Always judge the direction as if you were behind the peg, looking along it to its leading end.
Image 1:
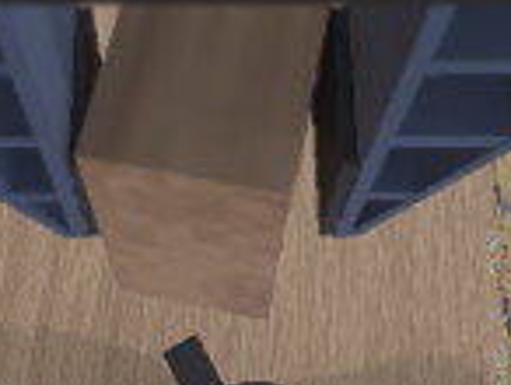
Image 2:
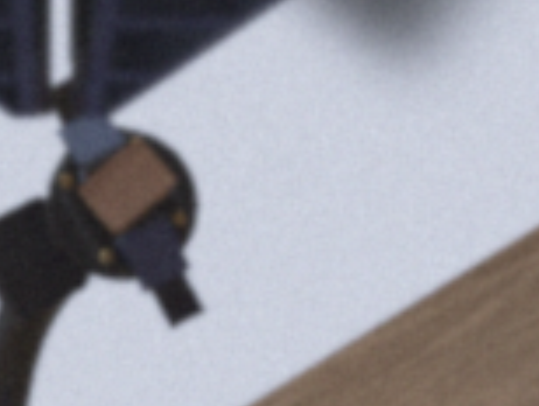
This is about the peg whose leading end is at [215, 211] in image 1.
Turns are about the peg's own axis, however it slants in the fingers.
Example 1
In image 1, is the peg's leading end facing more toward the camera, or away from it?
Away
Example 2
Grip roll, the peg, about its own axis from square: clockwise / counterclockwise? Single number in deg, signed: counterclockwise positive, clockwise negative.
-13
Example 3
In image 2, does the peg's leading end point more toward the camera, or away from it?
Toward
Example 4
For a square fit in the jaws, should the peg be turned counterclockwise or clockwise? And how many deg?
13° counterclockwise
